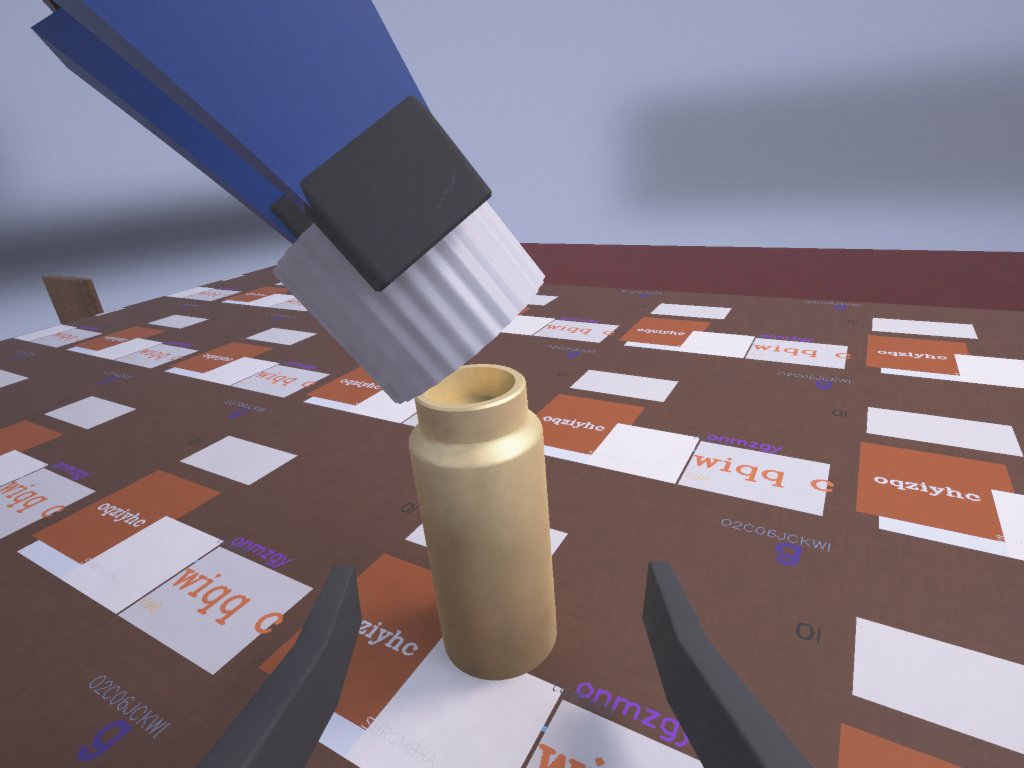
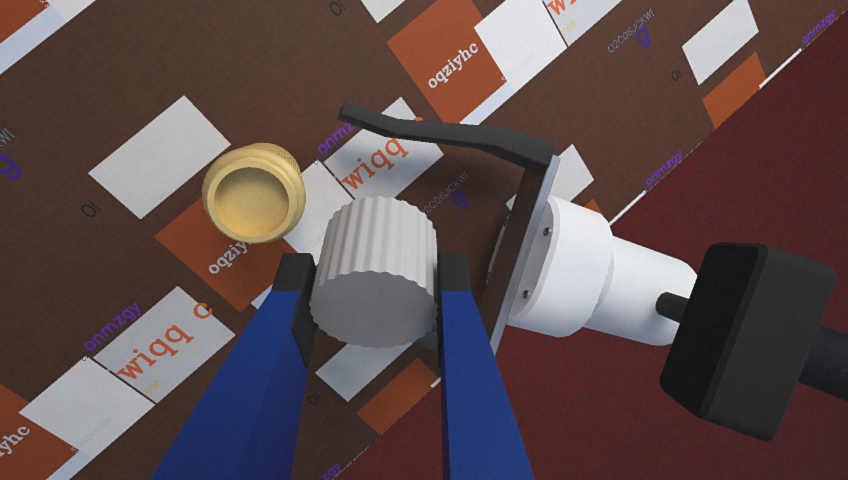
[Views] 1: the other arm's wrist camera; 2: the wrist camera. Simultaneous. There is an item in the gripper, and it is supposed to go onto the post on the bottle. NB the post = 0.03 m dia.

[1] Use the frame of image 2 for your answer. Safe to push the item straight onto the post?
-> Not yet. Swing the item's tail end 14° right and 30° up in the image, pivoting on its leading end. Move the item 40 mm left and 10 mm up in the image. Then push it straight on.

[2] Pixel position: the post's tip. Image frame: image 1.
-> (469, 384)

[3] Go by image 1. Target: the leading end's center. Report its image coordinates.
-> (468, 336)

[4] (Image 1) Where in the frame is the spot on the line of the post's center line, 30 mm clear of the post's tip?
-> (455, 273)

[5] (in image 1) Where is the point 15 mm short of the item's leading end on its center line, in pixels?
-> (412, 272)

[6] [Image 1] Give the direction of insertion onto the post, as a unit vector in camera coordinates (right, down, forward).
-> [0.08, 0.91, 0.40]

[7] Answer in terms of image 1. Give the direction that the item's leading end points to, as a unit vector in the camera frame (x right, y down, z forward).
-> [0.63, 0.73, 0.27]

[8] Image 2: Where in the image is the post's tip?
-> (252, 202)

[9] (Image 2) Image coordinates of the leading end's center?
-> (381, 239)

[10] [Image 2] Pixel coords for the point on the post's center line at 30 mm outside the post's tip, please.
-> (244, 218)

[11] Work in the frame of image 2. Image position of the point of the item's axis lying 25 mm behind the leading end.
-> (375, 300)

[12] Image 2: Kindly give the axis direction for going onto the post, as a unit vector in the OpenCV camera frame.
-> [-0.29, -0.23, 0.93]

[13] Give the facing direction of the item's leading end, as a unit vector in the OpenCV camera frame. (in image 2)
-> [0.00, -0.70, 0.72]

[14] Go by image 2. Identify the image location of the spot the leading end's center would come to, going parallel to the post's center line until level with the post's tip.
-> (367, 222)

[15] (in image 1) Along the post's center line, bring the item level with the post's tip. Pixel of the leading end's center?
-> (483, 464)

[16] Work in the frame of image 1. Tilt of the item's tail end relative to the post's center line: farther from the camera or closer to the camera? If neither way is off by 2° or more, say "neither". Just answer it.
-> farther

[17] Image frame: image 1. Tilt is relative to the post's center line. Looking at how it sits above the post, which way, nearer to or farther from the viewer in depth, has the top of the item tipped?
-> Away from the viewer
